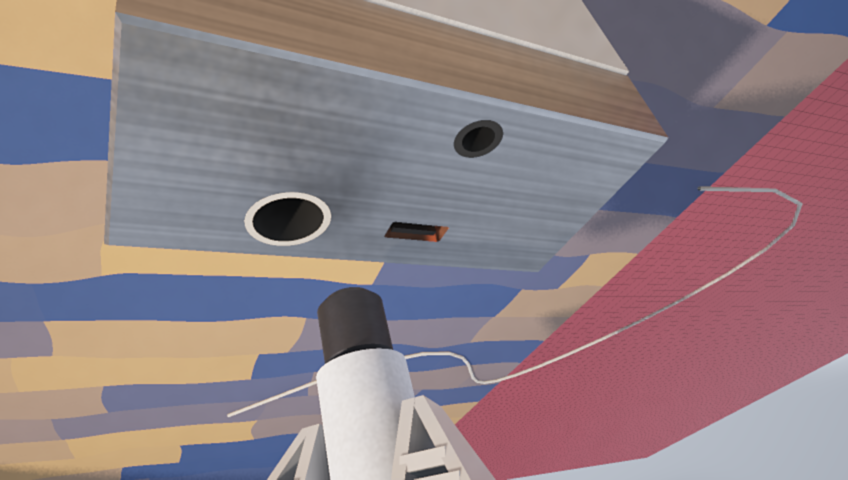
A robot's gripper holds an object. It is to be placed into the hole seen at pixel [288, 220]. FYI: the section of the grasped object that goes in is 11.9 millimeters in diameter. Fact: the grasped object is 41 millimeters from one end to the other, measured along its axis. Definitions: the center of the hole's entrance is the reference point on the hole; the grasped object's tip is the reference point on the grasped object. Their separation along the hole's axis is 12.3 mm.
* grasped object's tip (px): [348, 299]
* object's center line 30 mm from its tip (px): [379, 465]
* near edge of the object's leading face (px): [347, 287]
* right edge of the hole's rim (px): [323, 215]
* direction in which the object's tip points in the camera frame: [-0.23, -0.80, 0.56]
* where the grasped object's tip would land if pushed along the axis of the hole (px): [338, 245]
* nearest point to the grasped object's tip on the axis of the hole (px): [295, 278]

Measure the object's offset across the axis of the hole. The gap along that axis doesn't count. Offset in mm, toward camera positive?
-9.8 mm

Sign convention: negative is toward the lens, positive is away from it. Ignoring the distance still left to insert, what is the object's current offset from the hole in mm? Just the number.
9.8

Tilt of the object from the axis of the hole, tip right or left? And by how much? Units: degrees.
0°

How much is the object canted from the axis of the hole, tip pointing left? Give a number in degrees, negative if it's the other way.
0

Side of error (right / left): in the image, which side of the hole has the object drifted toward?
Right

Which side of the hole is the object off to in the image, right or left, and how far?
Right, 8.4 mm

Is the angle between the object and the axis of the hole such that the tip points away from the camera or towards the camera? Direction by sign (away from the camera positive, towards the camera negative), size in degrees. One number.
0
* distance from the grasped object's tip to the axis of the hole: 13.0 mm
